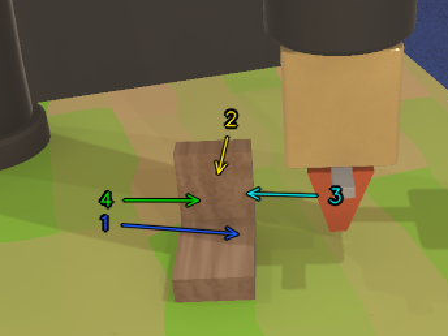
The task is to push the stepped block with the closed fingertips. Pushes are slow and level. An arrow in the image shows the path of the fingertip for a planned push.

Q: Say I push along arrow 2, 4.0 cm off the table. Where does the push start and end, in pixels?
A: From [227, 137] to [218, 173]

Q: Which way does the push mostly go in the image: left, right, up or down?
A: down

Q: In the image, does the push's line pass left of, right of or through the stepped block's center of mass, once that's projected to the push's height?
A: Through it

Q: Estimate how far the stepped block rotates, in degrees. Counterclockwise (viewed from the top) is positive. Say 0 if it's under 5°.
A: 0
